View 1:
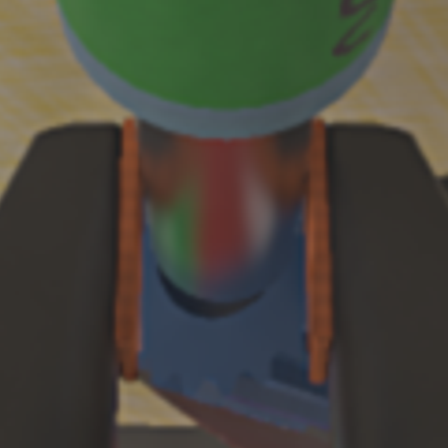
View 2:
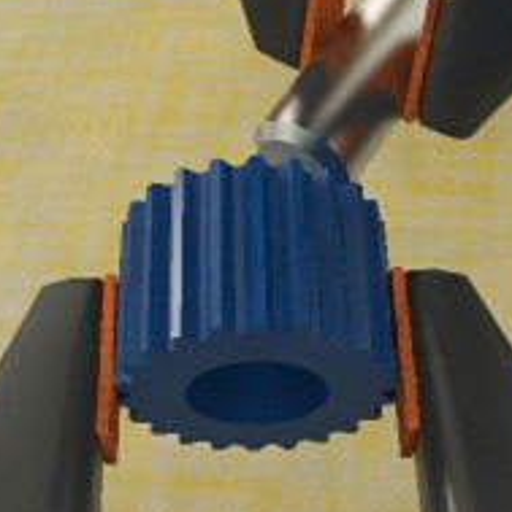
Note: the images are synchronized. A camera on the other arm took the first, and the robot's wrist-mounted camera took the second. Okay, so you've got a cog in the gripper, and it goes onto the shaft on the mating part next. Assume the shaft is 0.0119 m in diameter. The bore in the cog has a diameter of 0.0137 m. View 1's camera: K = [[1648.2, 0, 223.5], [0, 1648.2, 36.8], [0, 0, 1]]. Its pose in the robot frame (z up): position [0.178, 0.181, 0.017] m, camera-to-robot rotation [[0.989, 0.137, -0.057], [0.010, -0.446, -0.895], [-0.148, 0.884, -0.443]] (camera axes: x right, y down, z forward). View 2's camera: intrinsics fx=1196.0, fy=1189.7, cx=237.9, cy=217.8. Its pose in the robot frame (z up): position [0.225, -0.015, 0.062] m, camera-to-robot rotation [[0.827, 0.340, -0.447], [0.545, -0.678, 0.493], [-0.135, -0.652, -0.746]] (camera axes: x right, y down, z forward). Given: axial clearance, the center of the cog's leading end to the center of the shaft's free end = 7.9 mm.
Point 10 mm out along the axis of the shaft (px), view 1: [223, 268]
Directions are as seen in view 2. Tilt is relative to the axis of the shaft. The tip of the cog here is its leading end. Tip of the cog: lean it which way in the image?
Right
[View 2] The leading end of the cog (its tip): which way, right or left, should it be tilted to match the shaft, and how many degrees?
Right, 30.8°
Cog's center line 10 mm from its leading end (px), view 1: [280, 267]
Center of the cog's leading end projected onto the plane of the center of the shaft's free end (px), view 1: [220, 212]
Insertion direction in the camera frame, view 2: [0.54, -0.71, 0.45]
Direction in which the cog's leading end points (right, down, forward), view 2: [-0.01, -0.82, 0.57]
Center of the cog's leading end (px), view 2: [252, 234]
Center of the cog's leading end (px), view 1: [220, 240]
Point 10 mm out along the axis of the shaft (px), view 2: [243, 239]
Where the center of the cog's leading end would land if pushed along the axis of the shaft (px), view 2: [292, 181]
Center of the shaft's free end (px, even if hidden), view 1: [223, 235]
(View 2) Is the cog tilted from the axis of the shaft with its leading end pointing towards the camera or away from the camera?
Away
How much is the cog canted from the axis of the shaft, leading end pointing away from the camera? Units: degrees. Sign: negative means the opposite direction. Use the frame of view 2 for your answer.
13.5
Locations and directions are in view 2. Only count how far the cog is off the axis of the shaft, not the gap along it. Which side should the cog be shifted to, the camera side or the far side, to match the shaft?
The camera side, 1.9 mm.
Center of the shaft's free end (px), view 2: [294, 171]
